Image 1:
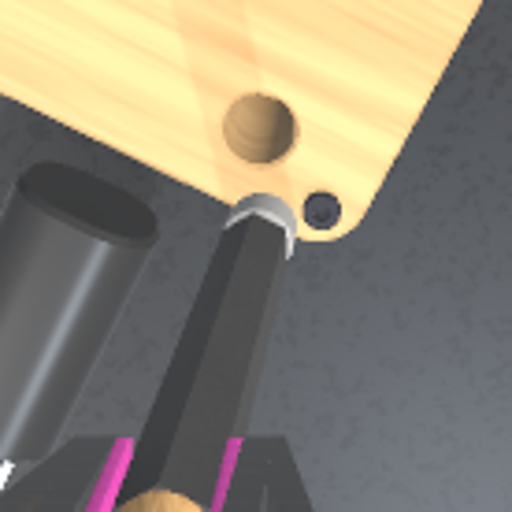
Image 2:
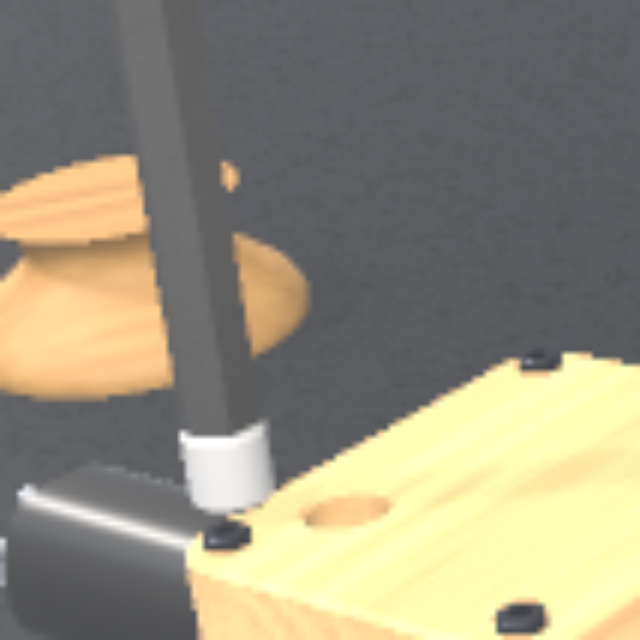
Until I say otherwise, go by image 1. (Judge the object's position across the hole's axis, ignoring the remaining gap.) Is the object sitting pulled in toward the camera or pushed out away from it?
Pushed out away from the camera, 12.2 mm.
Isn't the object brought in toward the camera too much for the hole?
No
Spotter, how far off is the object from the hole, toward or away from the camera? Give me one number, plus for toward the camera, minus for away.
-12.2 mm
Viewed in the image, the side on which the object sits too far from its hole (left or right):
Right
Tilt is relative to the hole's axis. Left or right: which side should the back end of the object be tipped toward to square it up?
Right
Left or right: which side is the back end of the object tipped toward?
Left
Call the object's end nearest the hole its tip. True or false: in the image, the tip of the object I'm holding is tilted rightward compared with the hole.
True
